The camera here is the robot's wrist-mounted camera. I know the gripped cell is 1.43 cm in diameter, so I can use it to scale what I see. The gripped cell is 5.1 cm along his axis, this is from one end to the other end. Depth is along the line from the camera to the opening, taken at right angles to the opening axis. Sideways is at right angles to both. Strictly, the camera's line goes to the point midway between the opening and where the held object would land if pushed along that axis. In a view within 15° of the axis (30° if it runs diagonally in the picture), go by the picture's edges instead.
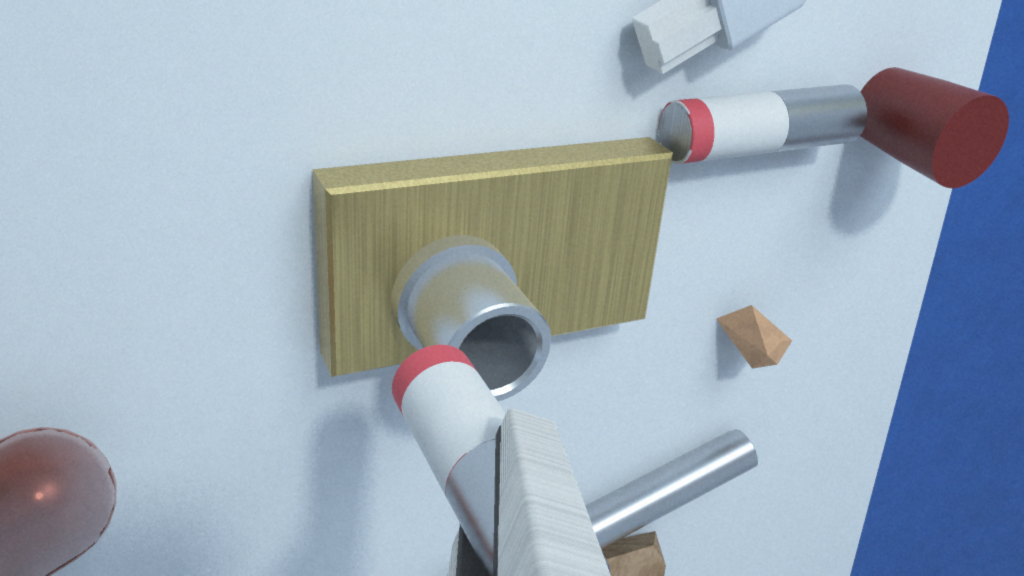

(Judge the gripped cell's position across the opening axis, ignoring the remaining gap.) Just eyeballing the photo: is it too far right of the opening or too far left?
It's too far left.
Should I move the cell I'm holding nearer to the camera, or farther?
I should move it farther.
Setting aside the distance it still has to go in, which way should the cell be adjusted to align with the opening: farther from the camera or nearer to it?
Farther
